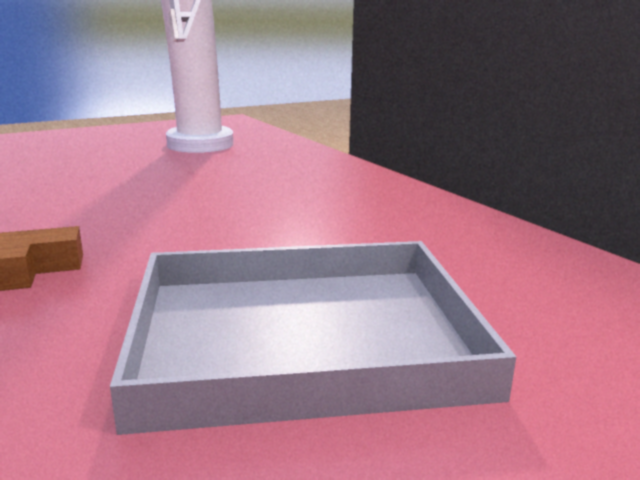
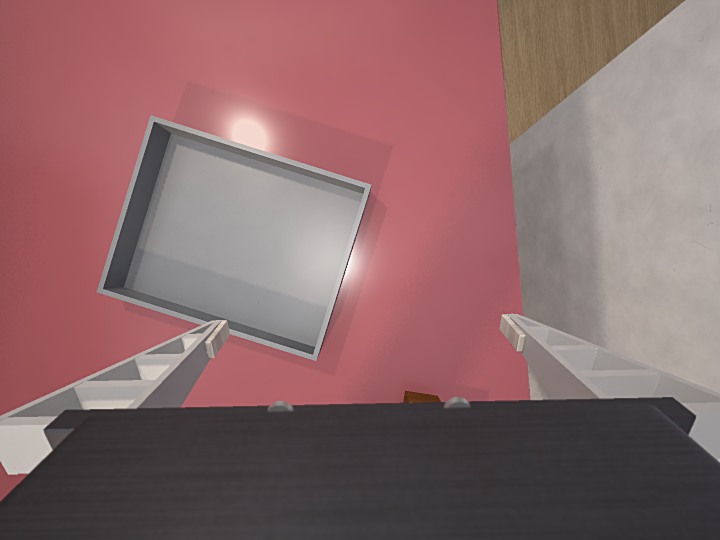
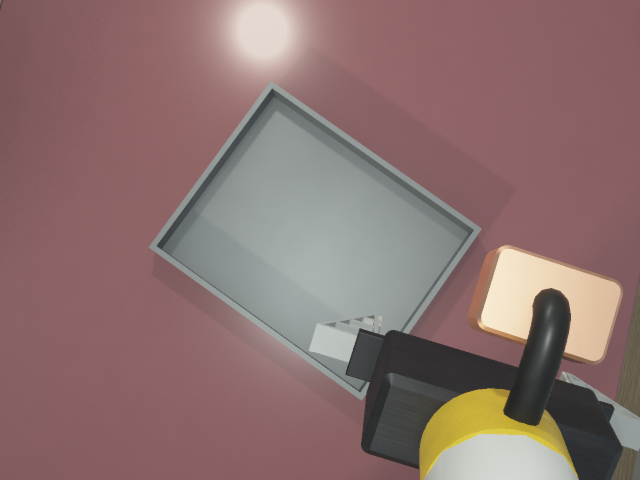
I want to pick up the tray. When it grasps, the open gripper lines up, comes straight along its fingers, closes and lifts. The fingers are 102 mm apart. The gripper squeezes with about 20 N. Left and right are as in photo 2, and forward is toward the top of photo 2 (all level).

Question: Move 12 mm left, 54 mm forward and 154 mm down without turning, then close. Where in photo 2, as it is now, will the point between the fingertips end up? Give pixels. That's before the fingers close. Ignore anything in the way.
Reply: (348, 229)

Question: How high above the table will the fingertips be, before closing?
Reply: 8 mm

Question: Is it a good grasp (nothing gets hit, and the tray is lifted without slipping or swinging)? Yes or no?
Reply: Yes

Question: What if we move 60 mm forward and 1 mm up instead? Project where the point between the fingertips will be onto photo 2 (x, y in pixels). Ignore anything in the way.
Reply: (364, 163)

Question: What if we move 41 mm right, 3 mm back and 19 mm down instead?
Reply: (456, 324)

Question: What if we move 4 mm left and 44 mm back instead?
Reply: (352, 440)

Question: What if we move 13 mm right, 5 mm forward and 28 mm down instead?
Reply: (391, 303)

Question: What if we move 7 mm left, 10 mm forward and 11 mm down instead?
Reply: (347, 295)

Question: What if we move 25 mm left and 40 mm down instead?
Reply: (314, 309)

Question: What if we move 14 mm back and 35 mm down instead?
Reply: (363, 340)
